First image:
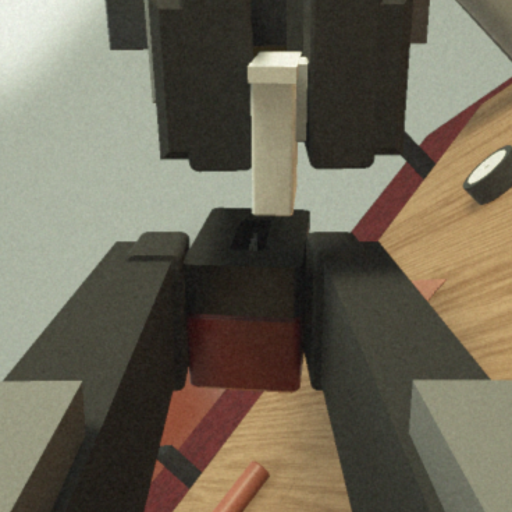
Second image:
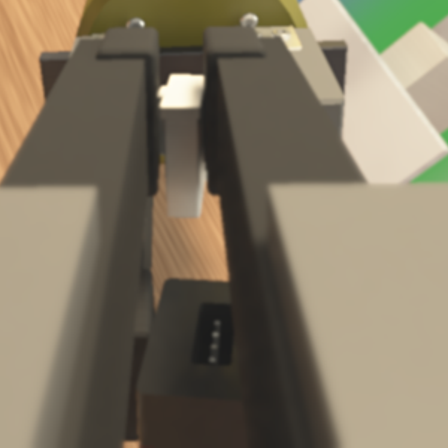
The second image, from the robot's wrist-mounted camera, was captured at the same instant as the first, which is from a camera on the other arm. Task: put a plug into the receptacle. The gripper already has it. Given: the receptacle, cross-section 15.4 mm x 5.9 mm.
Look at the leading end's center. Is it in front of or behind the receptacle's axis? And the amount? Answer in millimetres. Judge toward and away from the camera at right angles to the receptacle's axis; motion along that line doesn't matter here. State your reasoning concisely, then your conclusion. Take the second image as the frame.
The second image: leading end at (186, 198), receptacle at (214, 332)
The first image: leading end at (276, 199), receptacle at (252, 234)
Let g be the gap along the axis, d the offset away from the second image's camera, and s the offset to the right in the second image
s ≈ -4.3 mm
In the second image it looks 21.9 mm out along the axis: 0.81 g + 0.58 d + 0.01 s = 21.9
In the first image it looks 4.9 mm out along the axis: 0.94 g - 0.35 d + 0.01 s = 4.9
Solving: g = 12.7 mm, d = 20.1 mm
Final answer: behind, 20.1 mm
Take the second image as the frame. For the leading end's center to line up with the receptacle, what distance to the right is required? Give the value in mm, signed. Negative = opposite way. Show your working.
Leading end at (186, 198), receptacle at (214, 332)
Gap along the axis ≈ 12.8 mm
Pushed straight in, it lands at (187, 263)
Its miss has a component of 26.0 px to the left
Scale that way ≈ 6.06 px/mm
Offset = 26.0 / 6.06 = 4.3 mm
Final answer: 4.3
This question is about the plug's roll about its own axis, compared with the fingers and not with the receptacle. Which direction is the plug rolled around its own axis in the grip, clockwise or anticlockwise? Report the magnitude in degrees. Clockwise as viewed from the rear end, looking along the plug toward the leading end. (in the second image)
clockwise, 5°
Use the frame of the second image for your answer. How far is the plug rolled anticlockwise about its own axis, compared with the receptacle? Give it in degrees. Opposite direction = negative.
2
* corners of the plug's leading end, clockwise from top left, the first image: (261, 184), (297, 185), (292, 217), (252, 216)
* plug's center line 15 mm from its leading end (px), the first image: (276, 94)
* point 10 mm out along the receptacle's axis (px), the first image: (250, 180)
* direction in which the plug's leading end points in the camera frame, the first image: [0.01, 0.92, 0.39]
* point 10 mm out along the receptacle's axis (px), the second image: (214, 274)
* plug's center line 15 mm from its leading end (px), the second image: (184, 116)
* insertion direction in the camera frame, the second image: [0.02, 0.95, 0.30]
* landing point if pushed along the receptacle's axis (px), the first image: (276, 280)
